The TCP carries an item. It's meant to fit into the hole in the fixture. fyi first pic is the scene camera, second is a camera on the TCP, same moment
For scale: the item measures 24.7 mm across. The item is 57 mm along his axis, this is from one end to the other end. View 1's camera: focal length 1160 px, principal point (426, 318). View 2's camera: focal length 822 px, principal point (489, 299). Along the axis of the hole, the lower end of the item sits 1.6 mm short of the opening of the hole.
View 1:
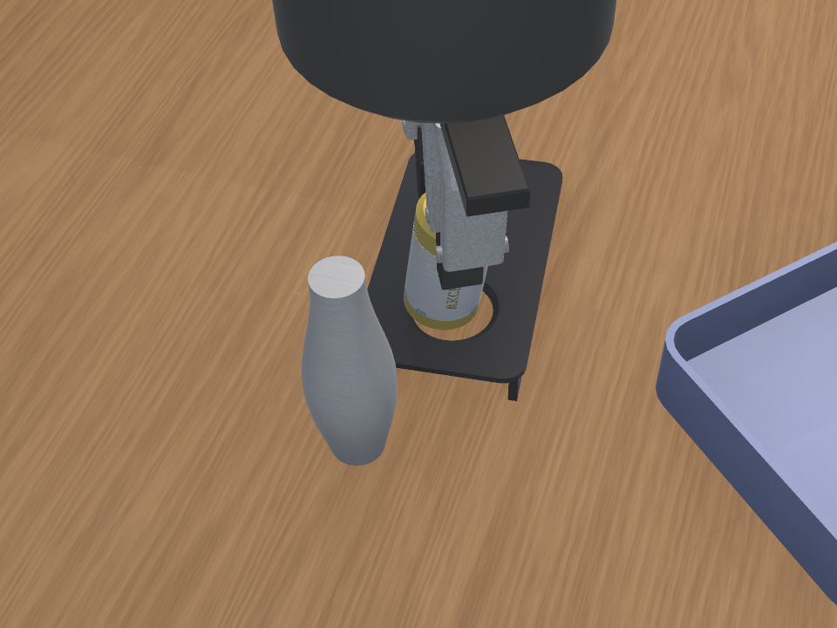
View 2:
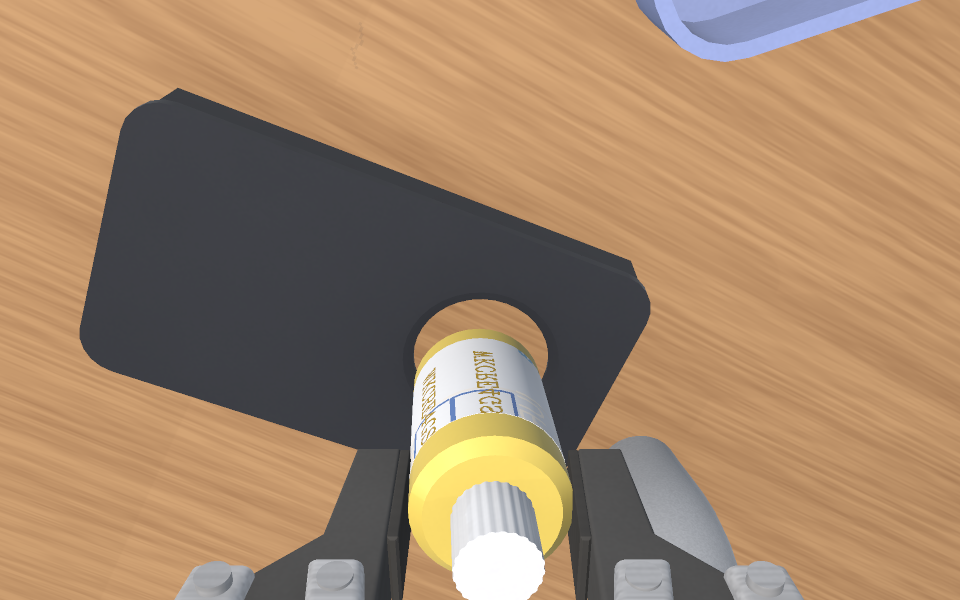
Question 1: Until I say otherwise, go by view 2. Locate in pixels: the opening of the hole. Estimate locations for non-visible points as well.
(480, 362)

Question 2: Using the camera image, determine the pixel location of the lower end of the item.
(476, 383)

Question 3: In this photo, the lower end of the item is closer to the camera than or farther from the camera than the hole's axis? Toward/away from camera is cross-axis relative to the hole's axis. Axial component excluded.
farther

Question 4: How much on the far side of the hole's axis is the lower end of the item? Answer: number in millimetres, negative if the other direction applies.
3.8

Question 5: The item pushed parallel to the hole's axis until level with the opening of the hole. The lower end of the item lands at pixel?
(477, 378)

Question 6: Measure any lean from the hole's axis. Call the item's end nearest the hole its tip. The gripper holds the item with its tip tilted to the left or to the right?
The tip is tilted to the left.

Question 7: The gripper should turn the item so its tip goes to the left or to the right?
So the tip goes to the right.

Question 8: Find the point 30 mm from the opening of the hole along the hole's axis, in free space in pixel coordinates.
(479, 457)

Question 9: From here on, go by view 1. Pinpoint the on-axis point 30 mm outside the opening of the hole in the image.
(451, 243)

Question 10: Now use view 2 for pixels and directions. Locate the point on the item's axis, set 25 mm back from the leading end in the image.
(484, 447)

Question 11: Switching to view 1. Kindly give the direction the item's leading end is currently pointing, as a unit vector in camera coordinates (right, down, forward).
[-0.10, 0.61, 0.79]

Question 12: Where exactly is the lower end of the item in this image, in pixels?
(440, 303)

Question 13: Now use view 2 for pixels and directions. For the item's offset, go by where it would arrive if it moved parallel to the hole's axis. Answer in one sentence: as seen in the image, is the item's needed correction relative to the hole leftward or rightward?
Its needed correction is rightward.

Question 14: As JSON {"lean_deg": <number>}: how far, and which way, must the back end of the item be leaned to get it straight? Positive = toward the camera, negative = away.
{"lean_deg": -7}

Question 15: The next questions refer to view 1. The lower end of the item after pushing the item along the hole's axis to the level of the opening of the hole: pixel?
(440, 306)

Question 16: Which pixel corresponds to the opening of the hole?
(452, 306)

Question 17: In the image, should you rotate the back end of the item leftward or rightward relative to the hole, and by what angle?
Leftward, 8°

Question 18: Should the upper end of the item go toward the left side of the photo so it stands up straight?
Yes

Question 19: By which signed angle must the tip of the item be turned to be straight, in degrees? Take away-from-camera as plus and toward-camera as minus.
-2°

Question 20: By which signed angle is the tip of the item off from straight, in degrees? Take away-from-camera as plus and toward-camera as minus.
+2°
